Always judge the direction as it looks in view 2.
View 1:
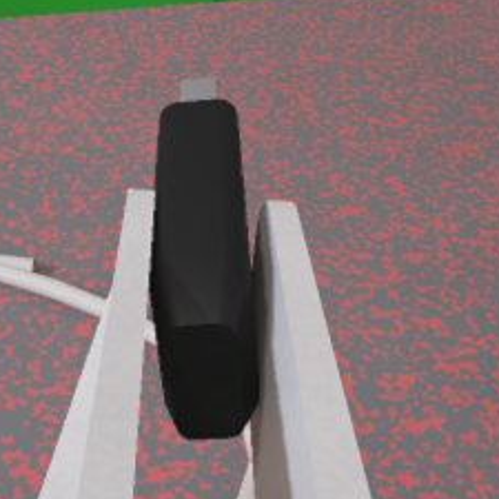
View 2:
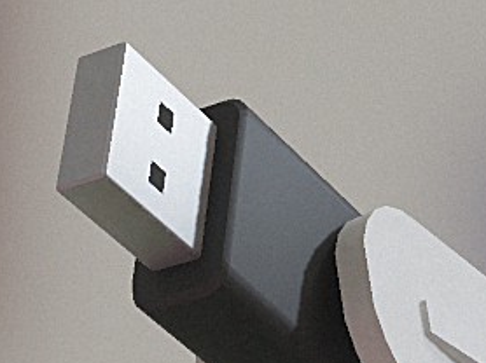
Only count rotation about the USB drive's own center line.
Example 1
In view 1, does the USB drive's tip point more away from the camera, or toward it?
away
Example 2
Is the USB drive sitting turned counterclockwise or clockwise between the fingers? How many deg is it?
clockwise, 10 deg
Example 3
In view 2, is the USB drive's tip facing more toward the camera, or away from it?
toward
